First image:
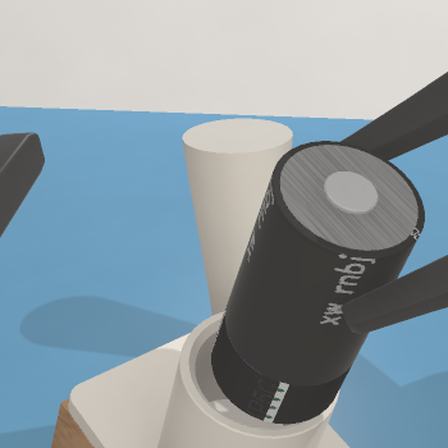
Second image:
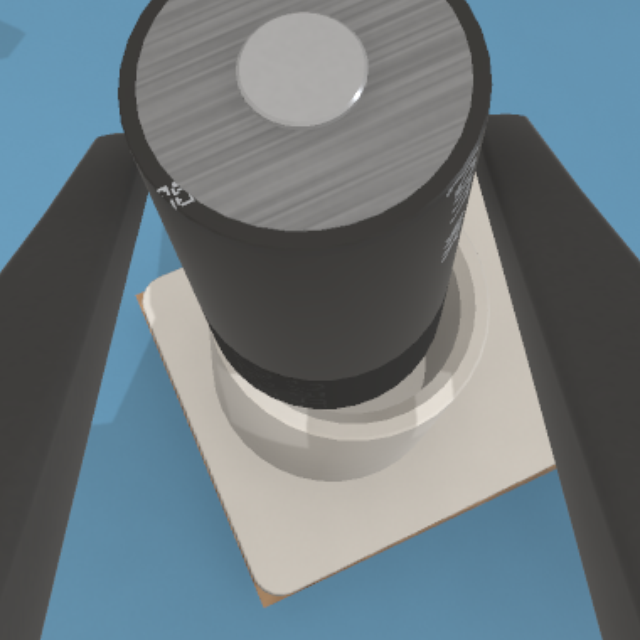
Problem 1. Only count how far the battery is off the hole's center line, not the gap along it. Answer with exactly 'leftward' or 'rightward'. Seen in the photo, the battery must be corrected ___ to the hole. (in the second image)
rightward
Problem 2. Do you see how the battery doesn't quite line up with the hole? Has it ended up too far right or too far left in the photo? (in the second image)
It's ended up too far left.
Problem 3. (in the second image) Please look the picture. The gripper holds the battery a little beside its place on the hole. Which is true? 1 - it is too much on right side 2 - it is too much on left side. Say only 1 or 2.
2
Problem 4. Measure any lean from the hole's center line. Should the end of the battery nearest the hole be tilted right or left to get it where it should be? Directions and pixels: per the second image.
left
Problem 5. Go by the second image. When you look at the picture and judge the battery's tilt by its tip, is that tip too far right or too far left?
The tip is too far right.
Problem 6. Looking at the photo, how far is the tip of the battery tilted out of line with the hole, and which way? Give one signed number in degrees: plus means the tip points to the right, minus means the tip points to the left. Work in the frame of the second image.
6°
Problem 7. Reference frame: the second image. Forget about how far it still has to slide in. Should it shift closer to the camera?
No
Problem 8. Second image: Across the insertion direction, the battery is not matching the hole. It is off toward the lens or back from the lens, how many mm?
Toward the lens, 2.5 mm.
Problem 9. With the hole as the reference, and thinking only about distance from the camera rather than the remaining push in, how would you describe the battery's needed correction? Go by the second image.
Further from the camera
